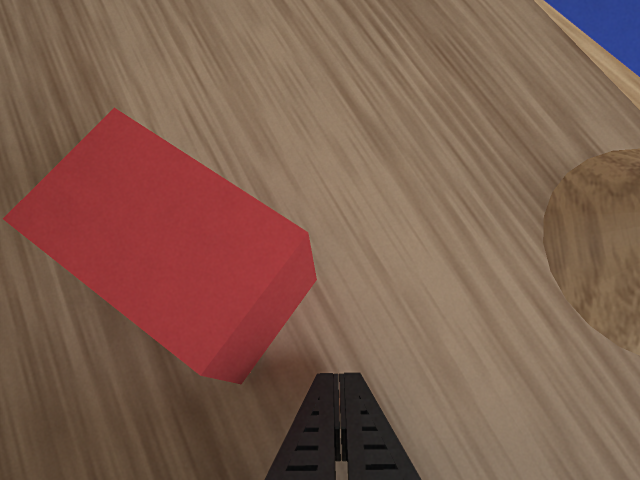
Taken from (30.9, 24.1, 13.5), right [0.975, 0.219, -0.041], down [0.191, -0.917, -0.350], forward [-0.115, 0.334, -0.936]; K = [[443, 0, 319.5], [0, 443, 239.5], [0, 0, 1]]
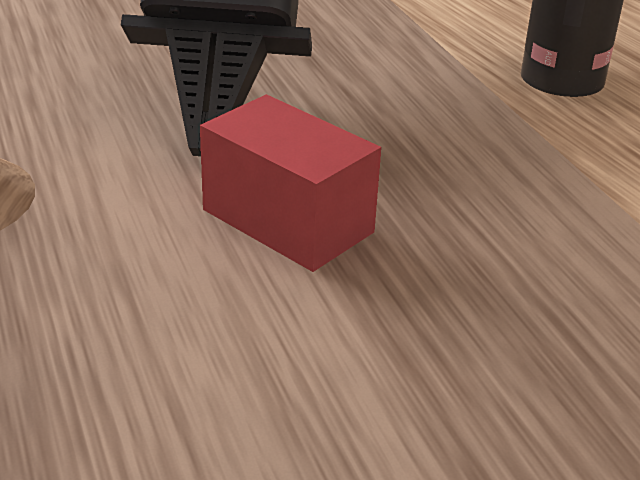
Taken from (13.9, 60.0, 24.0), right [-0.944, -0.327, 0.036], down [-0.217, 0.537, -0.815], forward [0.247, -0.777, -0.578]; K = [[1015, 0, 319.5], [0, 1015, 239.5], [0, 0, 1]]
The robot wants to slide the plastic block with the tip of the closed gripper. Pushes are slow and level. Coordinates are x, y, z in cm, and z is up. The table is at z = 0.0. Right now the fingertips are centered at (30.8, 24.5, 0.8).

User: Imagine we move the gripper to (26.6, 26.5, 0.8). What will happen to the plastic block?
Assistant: It slides along with almost no turn.

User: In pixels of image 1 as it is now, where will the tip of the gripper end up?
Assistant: (215, 284)
